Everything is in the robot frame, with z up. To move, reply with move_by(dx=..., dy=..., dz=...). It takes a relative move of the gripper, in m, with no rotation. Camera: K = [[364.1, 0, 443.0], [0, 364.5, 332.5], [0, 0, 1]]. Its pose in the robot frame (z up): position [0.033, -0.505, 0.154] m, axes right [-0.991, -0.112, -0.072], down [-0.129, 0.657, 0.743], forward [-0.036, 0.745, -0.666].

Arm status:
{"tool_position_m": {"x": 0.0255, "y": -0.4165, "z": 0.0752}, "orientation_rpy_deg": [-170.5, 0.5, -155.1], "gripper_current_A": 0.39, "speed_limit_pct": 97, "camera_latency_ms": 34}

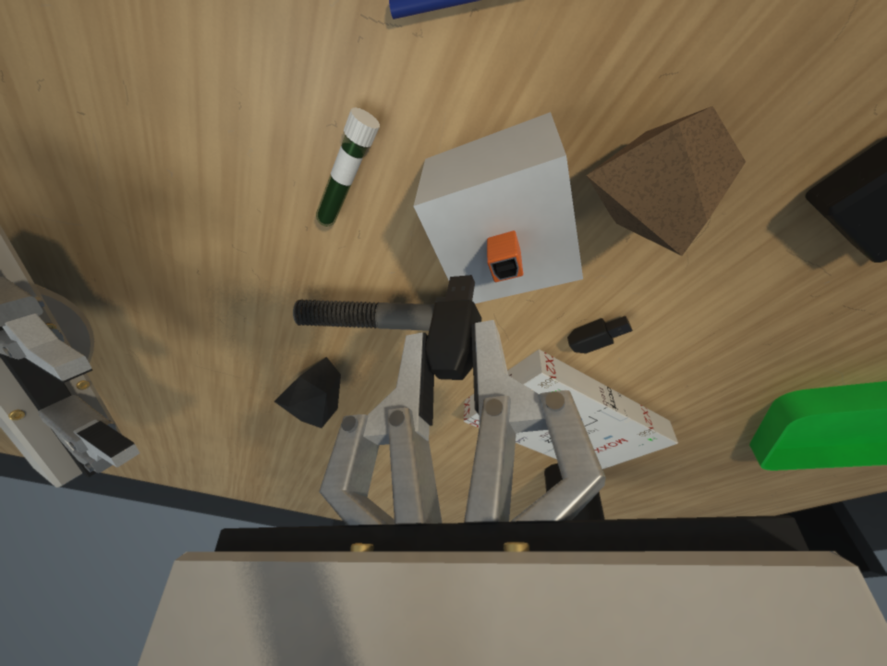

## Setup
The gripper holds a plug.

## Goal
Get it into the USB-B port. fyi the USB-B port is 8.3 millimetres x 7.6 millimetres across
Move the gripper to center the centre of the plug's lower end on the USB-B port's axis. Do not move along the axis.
move_by(dx=-0.0144, dy=-0.0032, dz=0.0000)

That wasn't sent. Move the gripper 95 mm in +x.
move_by(dx=0.0950, dy=0.0000, dz=0.0000)

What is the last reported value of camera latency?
34 ms
